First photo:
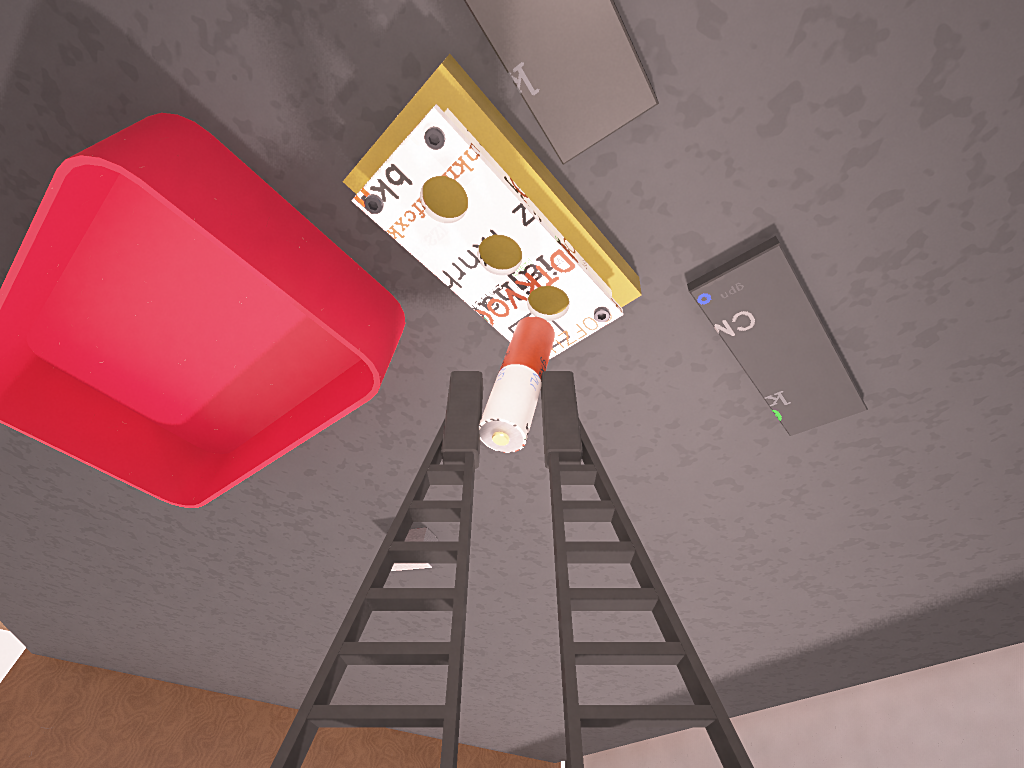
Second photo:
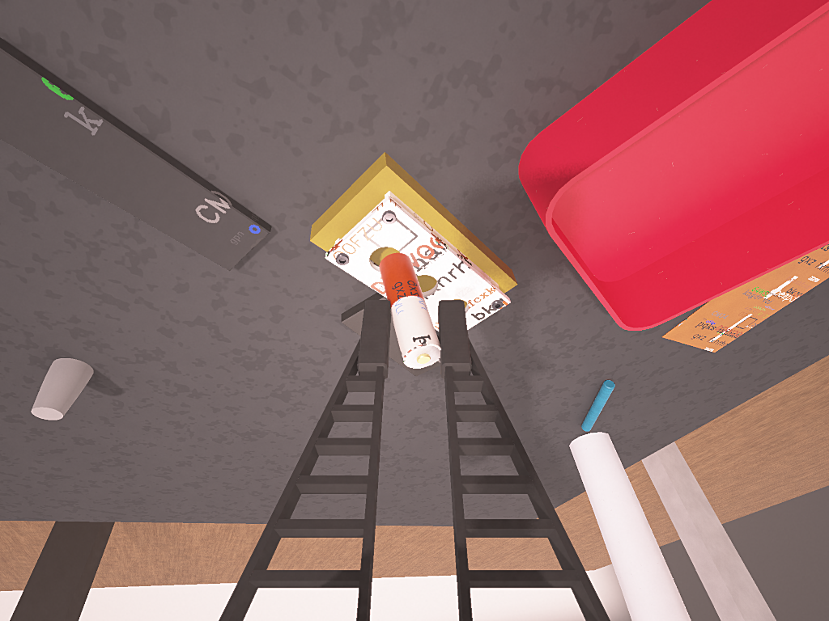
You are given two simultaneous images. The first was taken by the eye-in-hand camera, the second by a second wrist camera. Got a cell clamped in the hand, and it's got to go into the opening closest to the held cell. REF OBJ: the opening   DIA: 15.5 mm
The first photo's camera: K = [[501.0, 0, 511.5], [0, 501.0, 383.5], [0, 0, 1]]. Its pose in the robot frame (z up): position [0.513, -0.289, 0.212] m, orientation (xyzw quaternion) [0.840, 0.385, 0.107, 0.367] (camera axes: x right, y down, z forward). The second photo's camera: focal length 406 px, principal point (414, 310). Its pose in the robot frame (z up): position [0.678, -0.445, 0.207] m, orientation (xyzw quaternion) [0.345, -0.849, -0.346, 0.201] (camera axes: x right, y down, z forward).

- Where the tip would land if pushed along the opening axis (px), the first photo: (537, 315)
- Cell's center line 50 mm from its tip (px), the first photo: (501, 437)
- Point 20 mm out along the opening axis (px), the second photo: (388, 290)
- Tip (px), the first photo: (535, 332)
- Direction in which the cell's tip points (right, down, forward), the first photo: [0.23, -0.67, 0.71]
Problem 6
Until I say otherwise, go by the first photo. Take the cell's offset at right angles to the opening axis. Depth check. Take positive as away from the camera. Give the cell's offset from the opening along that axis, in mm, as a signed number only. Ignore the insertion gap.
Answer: +5.5
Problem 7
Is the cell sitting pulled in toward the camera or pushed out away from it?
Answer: Pushed out away from the camera, 5.5 mm.
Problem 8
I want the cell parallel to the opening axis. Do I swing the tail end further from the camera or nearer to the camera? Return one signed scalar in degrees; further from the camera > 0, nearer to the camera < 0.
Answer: 1
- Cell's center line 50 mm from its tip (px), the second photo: (423, 357)
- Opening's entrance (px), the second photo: (386, 260)
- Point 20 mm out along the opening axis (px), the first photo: (545, 338)
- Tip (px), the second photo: (395, 265)
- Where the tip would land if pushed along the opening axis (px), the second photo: (393, 250)
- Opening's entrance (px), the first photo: (548, 303)
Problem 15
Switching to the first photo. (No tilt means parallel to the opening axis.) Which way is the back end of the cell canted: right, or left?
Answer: It's canted left.
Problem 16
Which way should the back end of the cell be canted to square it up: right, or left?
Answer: It should be canted right.
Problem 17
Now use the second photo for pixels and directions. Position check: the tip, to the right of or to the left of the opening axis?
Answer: Right
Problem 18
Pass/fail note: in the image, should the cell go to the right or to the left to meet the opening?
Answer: To the left
